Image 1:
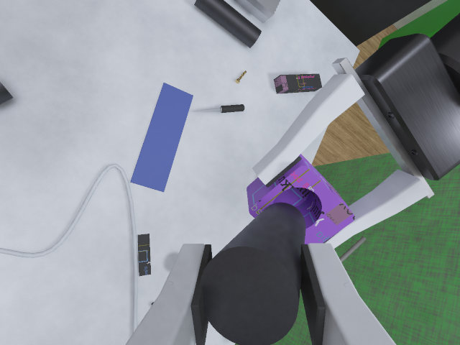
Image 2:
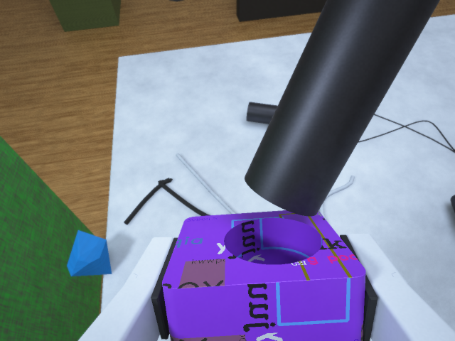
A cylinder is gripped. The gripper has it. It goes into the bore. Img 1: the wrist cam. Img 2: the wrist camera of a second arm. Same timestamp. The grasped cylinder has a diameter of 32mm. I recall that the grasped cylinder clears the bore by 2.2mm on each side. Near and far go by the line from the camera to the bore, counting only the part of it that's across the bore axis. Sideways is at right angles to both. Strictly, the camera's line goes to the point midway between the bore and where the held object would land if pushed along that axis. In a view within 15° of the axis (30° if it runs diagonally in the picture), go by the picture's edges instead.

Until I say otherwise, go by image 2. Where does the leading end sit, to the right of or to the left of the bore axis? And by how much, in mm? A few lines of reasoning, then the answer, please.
Leading end at (280, 193), bore at (271, 237)
Gap along the axis ≈ 13.3 mm
Pushed straight in, it lands at (281, 223)
Its miss has a component of 10.1 px to the right
Scale that way ≈ 2.56 px/mm
Offset = 10.1 / 2.56 = 3.9 mm
So: right, 3.9 mm

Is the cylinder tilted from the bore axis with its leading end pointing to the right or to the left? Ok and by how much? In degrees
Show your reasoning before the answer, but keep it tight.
Leading end at (280, 193)
50 mm back along its center line: (342, 72)
If it were straight, that would be at (276, 62)
The difference has a component of 66.7 px to the right
At about 2.9 px/mm, that's 66.7 / 2.9 = 23.0 mm
Its rear end leans asin(23.0 / 50) = 27° that way, so its leading end points to the left
So: left, 27°

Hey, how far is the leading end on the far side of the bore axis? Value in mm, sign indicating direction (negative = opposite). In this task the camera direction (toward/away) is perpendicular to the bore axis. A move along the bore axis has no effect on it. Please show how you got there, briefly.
Image 2: leading end at (280, 193), bore at (271, 237)
Image 1: leading end at (281, 225), bore at (296, 210)
Let g be the gap along the axis, d the offset away from image 2's camera, and s the offset to the right in image 2
s ≈ 3.9 mm
In image 2 it looks 17.4 mm out along the axis: 0.89 g + 0.46 d - 0.01 s = 17.4
In image 1 it looks -12.9 mm across the axis (right is positive): -0.97 d - 0.23 s = -12.9
Solving: g = 13.2 mm, d = 12.4 mm
So: 12.4

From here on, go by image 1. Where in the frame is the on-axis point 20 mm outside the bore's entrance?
(302, 226)

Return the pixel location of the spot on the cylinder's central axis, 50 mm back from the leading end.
(271, 246)

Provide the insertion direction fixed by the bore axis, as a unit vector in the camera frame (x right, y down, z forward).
[0.00, -0.41, 0.91]

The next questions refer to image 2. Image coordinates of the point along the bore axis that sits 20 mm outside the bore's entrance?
(269, 187)

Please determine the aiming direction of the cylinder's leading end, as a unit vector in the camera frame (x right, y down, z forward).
[-0.39, 0.87, 0.30]

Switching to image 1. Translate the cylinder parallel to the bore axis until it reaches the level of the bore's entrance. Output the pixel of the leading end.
(278, 215)

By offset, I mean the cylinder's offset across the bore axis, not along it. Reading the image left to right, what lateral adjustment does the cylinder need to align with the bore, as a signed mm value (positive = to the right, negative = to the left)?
+12.9 mm

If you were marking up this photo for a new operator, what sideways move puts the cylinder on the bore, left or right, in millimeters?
Right, 12.9 mm
